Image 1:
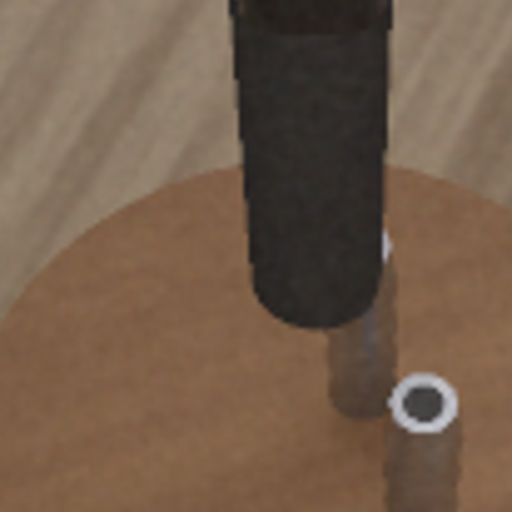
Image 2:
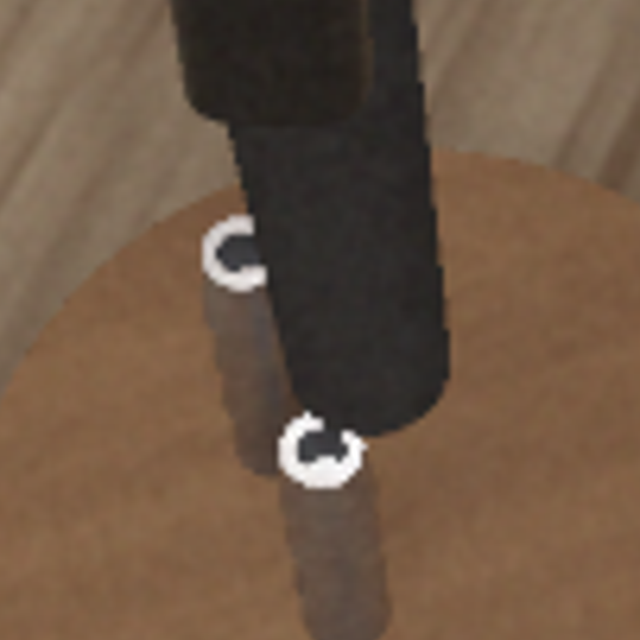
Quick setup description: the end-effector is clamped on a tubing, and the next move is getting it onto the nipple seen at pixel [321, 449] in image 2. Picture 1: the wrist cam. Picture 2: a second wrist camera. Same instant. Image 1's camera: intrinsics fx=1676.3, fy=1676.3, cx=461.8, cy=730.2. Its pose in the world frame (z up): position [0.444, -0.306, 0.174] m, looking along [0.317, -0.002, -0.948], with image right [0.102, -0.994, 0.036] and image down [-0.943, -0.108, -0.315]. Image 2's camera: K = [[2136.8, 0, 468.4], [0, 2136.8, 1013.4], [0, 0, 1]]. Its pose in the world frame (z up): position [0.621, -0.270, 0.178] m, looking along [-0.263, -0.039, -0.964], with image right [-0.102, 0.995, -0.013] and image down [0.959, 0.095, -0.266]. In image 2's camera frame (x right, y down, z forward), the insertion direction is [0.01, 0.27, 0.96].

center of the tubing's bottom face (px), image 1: (316, 276)
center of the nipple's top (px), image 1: (357, 245)
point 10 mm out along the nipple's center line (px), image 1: (354, 181)
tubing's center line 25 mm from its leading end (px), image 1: (312, 89)
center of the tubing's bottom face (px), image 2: (369, 364)
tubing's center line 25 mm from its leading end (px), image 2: (333, 157)
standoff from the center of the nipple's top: 2.8 mm
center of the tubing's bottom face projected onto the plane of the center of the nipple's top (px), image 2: (371, 385)
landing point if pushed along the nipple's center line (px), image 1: (317, 293)
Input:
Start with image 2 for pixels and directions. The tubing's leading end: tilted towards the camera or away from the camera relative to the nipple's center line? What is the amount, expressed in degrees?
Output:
away, 2°
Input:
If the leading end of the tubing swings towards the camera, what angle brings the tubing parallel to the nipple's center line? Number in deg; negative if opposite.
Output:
2
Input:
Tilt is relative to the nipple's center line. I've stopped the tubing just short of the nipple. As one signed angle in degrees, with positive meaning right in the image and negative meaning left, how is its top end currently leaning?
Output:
-2°
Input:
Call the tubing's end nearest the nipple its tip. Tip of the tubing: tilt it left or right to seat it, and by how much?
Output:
Left by 2°
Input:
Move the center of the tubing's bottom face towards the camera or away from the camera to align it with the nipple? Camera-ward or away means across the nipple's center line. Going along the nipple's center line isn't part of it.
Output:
towards
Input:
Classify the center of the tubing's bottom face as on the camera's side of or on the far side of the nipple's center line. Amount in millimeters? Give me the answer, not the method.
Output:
far side, 4.9 mm
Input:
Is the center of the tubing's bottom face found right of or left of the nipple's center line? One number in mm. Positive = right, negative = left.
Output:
4.4
